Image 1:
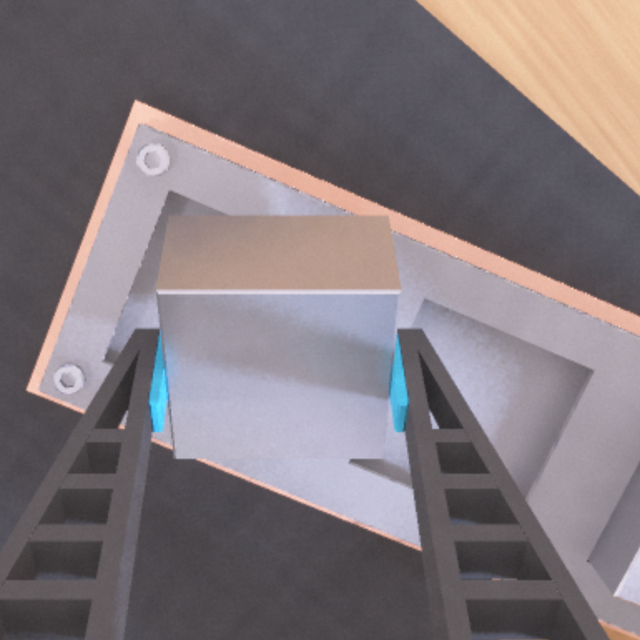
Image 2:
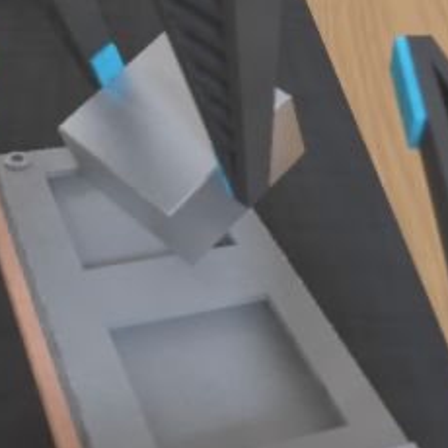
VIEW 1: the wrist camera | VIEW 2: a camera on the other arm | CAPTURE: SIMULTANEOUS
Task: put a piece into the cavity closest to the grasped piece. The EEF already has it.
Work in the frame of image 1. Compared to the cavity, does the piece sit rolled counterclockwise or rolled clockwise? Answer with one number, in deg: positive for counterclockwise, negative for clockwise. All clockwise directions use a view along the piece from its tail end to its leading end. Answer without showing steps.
22
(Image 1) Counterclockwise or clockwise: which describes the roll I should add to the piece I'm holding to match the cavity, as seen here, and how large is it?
Clockwise, 22°.
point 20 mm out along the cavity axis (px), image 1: (212,333)
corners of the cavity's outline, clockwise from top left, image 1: (169,189), (345,264), (272,432), (101,362)
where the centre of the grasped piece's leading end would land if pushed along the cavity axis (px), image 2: (186,223)
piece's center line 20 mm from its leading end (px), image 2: (173,117)
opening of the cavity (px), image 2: (137,207)
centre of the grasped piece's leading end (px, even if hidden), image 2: (193,167)
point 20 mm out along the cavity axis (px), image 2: (143,140)
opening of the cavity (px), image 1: (222,314)
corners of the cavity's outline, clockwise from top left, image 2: (43,172), (181,154), (237,244), (83,270)
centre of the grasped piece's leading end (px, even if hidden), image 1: (278,300)
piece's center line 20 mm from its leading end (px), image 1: (278,372)
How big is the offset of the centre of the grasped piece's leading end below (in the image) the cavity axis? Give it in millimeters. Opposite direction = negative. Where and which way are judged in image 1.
-5.6
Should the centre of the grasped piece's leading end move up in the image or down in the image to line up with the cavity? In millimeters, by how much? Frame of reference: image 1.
down, 5.6 mm
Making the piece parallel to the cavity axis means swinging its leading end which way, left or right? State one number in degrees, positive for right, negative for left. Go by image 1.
1
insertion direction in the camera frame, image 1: [0.03, -0.20, 0.98]
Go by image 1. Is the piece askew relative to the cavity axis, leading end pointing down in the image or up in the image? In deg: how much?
up, 28°
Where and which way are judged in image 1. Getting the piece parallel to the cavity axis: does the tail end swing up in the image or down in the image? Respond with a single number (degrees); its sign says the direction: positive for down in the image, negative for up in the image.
-28
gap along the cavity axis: 17.0 mm
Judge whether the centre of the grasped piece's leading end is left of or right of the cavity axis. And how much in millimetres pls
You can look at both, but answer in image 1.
right, 12.0 mm
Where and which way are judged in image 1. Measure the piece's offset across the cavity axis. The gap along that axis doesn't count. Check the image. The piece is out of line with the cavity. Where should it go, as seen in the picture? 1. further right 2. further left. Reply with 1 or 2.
2
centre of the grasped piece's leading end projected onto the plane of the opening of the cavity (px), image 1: (280,287)
